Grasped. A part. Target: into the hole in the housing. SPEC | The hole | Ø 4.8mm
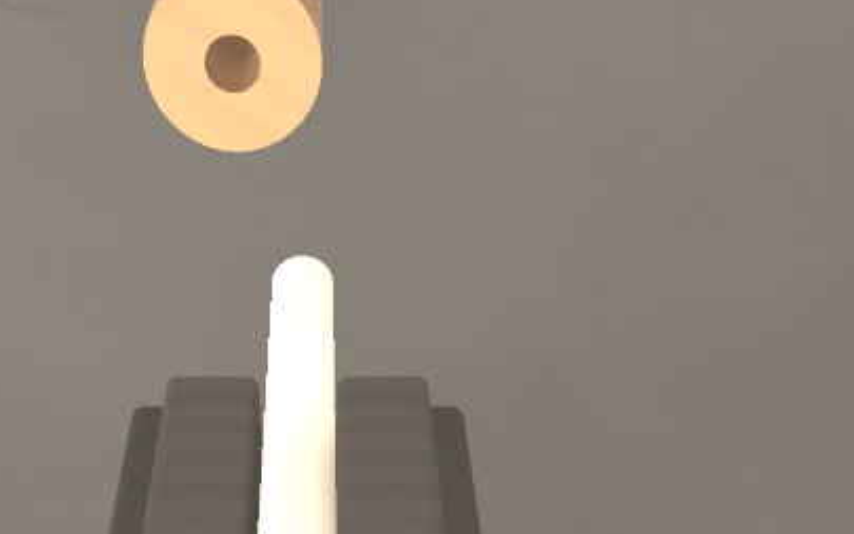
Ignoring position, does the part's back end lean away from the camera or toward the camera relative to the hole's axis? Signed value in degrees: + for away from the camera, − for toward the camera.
0
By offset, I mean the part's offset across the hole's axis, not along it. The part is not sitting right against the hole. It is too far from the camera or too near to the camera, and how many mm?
Too far from the camera, by 6.2 mm.
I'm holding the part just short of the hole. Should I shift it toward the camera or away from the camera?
I should shift it toward the camera.
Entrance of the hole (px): [232, 64]
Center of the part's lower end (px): [302, 283]
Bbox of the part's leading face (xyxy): [272, 256, 332, 309]
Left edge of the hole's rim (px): [204, 61]
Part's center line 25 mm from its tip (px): [297, 514]
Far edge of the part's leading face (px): [299, 309]
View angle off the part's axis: 31°
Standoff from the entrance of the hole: 22.9 mm
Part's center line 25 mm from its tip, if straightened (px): [297, 514]
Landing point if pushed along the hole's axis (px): [305, 145]
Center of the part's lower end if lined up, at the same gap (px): [214, 194]
